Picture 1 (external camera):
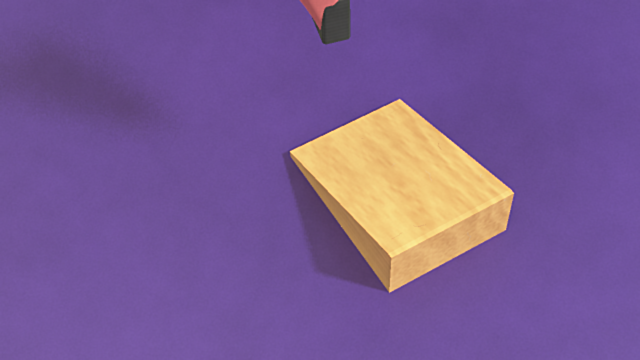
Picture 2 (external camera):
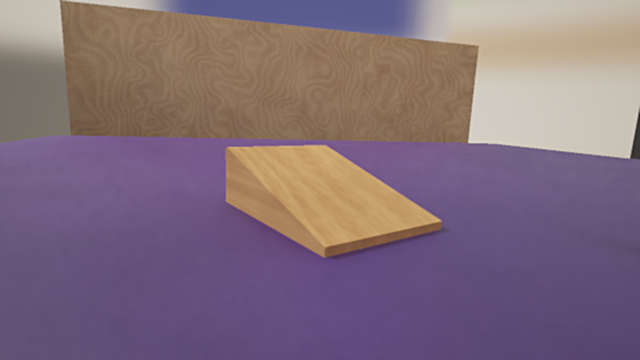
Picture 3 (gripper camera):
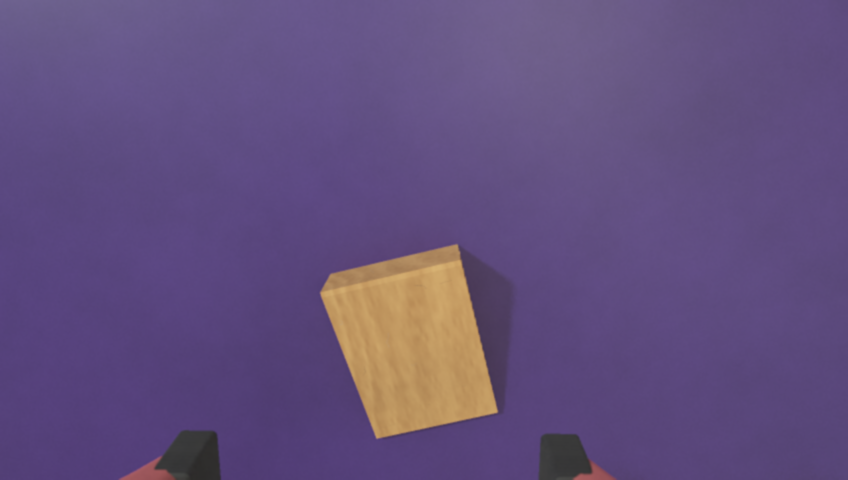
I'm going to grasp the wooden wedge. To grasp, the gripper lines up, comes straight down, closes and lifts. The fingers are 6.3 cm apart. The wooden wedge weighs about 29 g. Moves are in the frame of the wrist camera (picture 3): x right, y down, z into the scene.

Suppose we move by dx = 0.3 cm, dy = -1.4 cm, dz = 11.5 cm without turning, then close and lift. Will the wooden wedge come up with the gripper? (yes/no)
yes
